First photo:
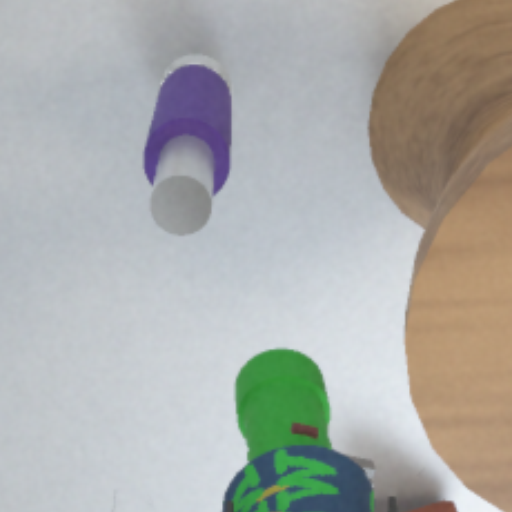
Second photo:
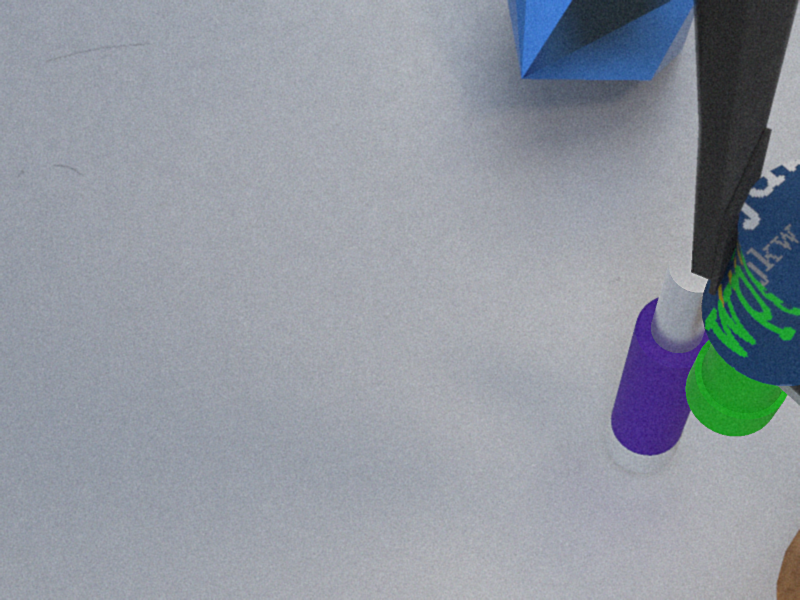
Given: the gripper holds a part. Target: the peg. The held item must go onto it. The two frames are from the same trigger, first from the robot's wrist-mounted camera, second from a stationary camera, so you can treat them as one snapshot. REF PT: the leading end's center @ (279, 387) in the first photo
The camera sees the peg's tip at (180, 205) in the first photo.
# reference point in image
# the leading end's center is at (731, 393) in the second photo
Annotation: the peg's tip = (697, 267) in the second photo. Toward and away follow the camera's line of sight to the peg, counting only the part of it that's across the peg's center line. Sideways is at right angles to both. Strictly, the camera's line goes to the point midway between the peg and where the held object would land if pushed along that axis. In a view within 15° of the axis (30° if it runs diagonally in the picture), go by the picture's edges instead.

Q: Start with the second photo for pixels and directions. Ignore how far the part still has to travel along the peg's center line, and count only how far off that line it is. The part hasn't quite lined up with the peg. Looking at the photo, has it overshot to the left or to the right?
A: It has overshot to the right.
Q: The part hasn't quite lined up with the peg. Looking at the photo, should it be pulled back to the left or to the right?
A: It should be pulled back to the left.
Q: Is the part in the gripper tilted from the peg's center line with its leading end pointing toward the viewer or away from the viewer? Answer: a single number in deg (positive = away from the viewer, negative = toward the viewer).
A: +4
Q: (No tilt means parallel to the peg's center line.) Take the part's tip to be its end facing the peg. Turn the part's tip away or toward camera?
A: toward
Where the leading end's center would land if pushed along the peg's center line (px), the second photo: (716, 426)
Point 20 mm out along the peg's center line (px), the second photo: (718, 202)
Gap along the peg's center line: 12.5 mm
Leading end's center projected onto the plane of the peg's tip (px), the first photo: (276, 351)
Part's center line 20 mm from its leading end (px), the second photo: (761, 342)
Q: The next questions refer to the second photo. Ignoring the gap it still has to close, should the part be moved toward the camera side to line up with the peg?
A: No
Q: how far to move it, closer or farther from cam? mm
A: farther, 24.9 mm
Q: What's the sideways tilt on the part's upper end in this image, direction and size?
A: Right, 2°
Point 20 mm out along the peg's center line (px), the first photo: (174, 253)
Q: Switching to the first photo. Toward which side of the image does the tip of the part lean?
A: Left
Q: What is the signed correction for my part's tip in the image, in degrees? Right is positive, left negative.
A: 3°
